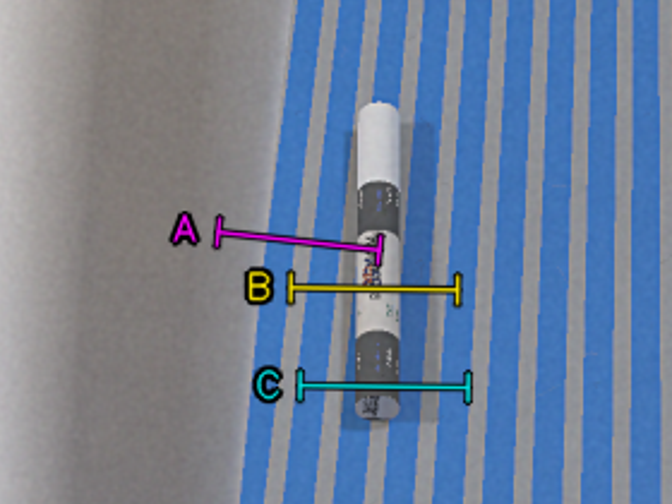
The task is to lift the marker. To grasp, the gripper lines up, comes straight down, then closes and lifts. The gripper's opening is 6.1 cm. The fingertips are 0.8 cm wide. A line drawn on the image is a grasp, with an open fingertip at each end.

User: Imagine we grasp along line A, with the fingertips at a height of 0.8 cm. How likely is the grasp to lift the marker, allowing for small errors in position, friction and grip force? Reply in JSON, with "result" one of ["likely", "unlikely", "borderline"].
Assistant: {"result": "unlikely"}
